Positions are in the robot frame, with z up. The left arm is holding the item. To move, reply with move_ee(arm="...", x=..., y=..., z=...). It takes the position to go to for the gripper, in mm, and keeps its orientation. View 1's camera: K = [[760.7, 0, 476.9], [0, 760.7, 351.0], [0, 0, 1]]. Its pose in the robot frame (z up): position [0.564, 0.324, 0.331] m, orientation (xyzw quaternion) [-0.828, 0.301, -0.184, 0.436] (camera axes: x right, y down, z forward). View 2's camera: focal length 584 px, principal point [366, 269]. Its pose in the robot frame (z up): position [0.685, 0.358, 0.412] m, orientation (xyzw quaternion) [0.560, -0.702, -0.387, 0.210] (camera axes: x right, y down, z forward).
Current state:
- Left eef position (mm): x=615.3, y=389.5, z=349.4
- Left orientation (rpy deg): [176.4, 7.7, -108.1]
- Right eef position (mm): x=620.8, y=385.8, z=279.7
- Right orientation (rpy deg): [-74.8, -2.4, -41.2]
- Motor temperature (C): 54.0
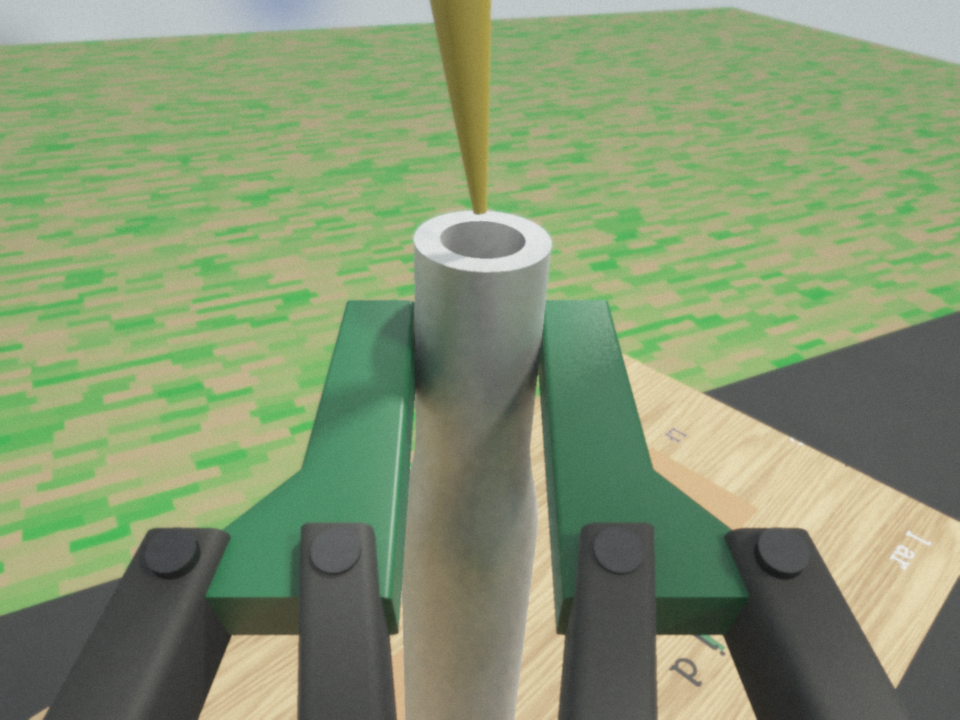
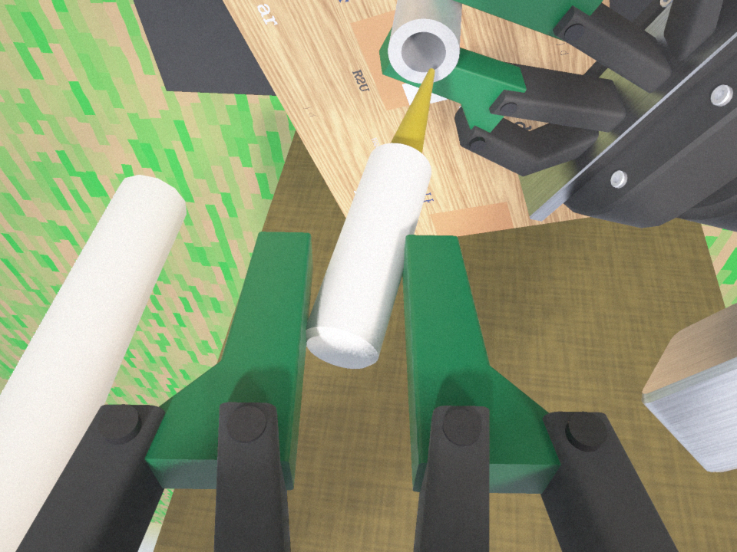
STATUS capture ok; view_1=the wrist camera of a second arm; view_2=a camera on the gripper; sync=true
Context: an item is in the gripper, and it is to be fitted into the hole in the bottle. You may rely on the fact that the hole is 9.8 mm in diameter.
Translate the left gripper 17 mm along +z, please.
move_ee(arm="left", x=615.3, y=389.5, z=366.4)
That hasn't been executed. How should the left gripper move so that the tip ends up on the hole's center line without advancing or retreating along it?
move_ee(arm="left", x=617.4, y=391.2, z=349.4)
